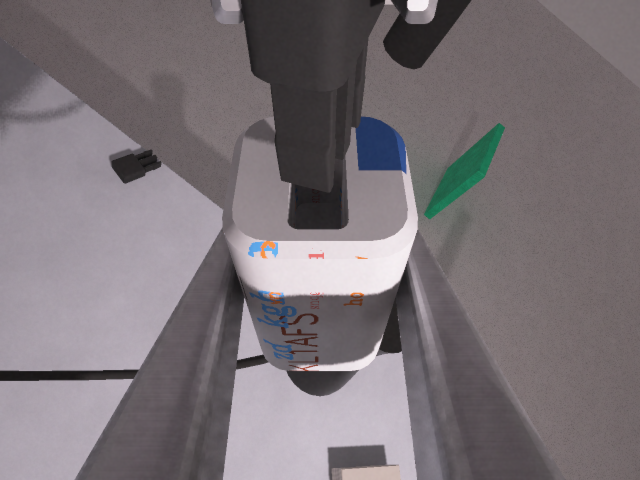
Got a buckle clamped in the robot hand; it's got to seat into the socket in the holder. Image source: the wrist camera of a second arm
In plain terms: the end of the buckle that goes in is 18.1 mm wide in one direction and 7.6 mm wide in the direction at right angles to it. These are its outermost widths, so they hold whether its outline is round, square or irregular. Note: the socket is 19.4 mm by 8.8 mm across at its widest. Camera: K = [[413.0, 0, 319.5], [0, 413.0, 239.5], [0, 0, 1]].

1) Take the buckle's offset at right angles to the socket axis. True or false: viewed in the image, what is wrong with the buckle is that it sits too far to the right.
True
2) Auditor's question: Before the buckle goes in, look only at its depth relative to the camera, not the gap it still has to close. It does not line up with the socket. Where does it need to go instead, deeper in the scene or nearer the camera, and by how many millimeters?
Nearer the camera, 3.3 mm
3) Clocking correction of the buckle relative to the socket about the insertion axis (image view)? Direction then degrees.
CCW 19 deg
